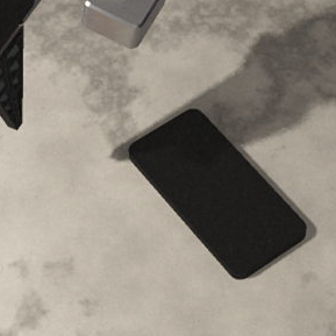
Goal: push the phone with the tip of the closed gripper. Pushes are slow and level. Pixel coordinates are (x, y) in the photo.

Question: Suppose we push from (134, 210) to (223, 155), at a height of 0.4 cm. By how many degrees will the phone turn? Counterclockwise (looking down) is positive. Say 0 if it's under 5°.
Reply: -39

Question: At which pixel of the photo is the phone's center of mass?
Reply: (215, 190)

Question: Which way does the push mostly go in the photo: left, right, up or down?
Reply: right
